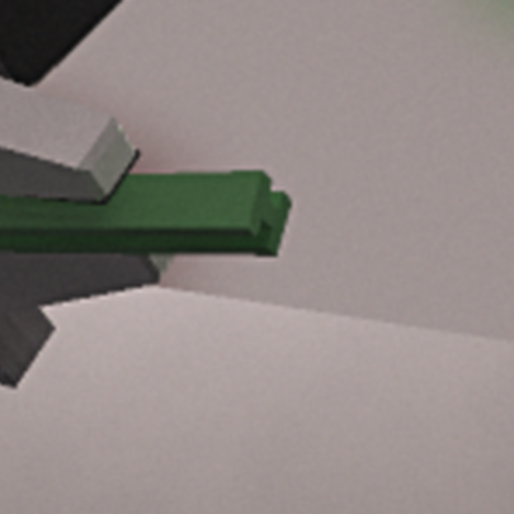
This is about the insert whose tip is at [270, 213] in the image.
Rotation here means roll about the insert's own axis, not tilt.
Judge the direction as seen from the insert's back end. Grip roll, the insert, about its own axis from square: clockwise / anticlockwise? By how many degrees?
14 deg clockwise
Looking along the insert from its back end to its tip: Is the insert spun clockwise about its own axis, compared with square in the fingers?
yes
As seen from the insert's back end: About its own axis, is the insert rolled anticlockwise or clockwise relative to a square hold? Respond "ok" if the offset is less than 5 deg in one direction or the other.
clockwise
